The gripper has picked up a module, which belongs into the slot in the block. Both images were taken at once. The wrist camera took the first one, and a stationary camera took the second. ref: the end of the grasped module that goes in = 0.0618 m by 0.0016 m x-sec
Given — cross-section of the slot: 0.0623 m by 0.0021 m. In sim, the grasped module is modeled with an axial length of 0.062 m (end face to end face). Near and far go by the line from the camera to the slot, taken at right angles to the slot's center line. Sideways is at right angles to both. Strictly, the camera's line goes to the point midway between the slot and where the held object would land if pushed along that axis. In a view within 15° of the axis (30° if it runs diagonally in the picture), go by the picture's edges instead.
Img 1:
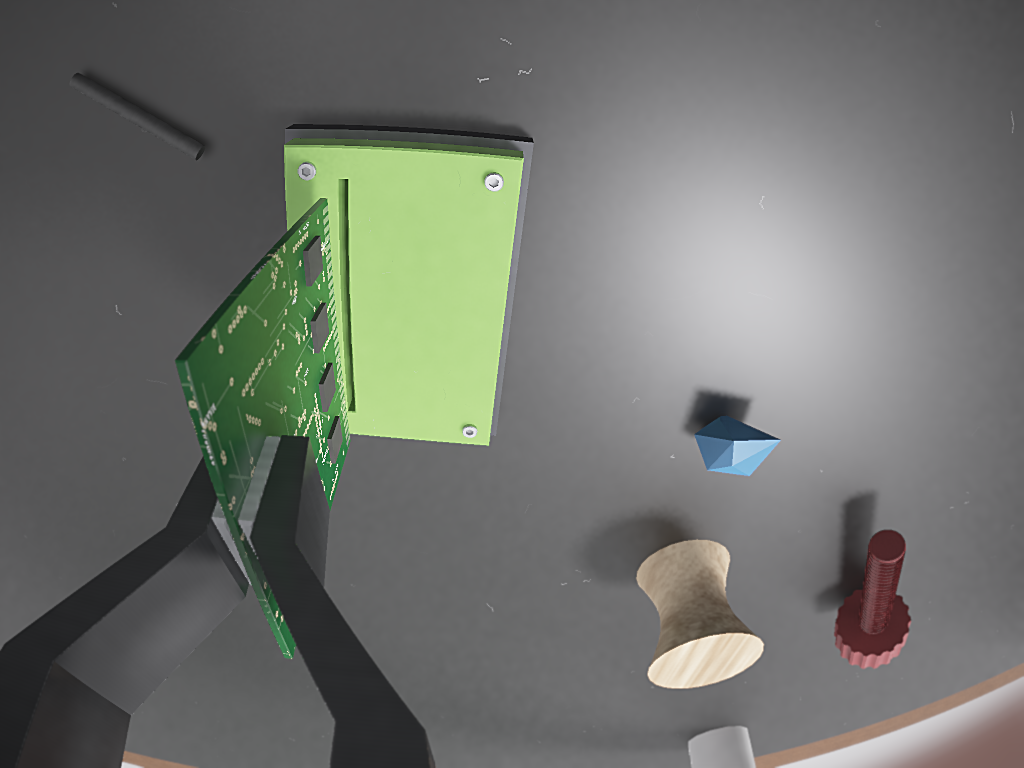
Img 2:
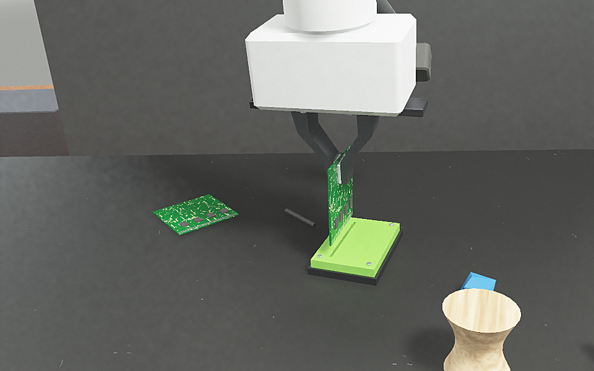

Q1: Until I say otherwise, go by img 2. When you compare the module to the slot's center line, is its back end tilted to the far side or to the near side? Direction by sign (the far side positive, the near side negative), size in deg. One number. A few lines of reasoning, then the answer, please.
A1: If it were straight, the module would be seen about 63° from end-on
It's seen about 64° from end-on
Its back end leans 64 - 63 = 1° to the far side, so its leading end points to the near side
Final answer: +1
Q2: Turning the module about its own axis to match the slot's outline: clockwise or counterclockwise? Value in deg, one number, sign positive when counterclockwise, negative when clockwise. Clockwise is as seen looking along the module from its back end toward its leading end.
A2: -3
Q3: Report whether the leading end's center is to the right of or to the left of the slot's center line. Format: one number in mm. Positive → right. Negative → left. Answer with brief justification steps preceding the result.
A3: Leading end at (341, 229), slot at (343, 238)
Gap along the axis ≈ 8.8 mm
Pushed straight in, it lands at (342, 238)
Its miss has a component of 1.2 px left
Scale that way ≈ 1.23 px/mm
Offset = 1.2 / 1.23 = 1.0 mm
Final answer: -1.0
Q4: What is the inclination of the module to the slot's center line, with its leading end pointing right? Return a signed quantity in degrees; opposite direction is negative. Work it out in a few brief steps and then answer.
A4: Leading end at (341, 229)
50 mm back along its center line: (340, 171)
If it were straight, that would be at (339, 172)
The difference has a component of 1.4 px right
At about 1.29 px/mm, that's 1.4 / 1.29 = 1.1 mm
Its back end leans asin(1.1 / 50) = 1° that way, so its leading end points left
Final answer: -1
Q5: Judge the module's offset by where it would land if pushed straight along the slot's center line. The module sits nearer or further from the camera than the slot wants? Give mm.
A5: Nearer, 1.1 mm.
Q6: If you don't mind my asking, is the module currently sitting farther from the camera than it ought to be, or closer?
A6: closer
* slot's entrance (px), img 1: (345, 308)
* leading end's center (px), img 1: (334, 332)
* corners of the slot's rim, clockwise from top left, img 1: (338, 181), (347, 182), (355, 410), (347, 409)
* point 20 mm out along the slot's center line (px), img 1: (323, 354)
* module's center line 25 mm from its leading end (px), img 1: (304, 396)
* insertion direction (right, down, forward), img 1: [-0.01, -0.59, 0.81]
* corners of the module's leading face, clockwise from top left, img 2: (350, 214), (352, 214), (331, 245), (329, 245)
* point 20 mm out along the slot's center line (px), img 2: (342, 216)
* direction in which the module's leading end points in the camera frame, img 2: [0.04, 0.93, 0.36]
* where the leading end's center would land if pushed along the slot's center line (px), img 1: (343, 313)
